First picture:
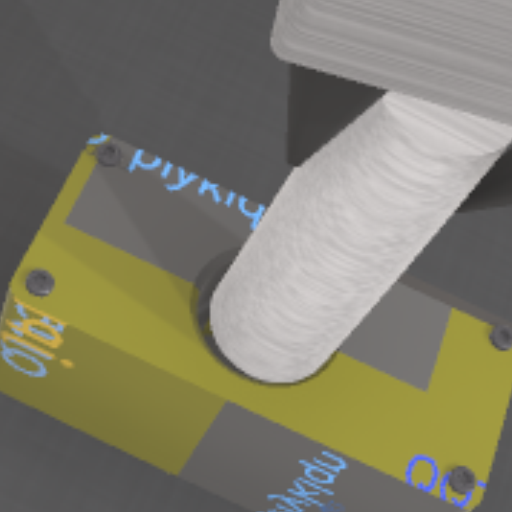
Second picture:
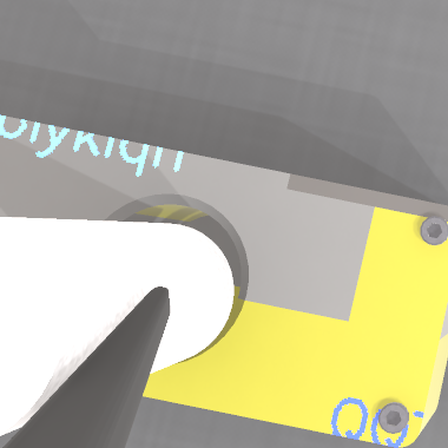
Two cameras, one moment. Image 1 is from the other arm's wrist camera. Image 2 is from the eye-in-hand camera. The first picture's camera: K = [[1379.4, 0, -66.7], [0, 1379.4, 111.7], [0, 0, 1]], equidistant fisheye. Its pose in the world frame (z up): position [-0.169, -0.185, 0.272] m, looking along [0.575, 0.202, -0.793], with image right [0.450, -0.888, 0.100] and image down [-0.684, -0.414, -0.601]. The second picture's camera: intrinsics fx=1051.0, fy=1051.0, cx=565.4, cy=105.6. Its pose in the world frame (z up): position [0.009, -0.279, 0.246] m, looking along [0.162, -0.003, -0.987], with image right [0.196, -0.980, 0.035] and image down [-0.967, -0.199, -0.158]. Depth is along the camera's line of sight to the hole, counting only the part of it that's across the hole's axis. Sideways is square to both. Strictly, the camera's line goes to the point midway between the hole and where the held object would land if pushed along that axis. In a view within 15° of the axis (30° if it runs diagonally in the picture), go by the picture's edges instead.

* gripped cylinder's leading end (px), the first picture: (272, 322)
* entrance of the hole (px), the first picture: (267, 314)
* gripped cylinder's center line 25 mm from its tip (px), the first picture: (315, 265)
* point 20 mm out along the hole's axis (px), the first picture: (297, 265)
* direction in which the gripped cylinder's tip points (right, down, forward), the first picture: [-0.13, 0.56, 0.82]
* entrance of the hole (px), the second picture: (163, 278)
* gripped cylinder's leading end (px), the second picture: (163, 293)
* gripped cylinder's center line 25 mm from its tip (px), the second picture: (119, 300)
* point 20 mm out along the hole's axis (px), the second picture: (125, 279)
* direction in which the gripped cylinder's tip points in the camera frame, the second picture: [-0.08, 0.12, 0.99]
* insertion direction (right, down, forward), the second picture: [-0.04, 0.16, 0.99]
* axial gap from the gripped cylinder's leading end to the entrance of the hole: 1.8 mm
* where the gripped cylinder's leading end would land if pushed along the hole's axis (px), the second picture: (166, 292)
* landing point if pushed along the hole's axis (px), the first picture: (269, 326)
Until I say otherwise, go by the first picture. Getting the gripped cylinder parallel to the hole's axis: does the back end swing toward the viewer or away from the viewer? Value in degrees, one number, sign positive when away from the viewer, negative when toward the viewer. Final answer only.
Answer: 1
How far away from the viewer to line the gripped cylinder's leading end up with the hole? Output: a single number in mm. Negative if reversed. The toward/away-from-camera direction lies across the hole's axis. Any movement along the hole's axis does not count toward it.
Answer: 2.4
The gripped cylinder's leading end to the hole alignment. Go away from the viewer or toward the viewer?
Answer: away
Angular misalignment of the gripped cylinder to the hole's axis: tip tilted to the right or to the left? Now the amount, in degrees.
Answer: 3° left
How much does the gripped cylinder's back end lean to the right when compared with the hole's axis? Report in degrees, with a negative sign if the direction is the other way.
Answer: 3
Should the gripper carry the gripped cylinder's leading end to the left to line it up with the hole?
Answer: yes
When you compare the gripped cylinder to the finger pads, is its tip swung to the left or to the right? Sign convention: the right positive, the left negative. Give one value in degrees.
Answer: -4
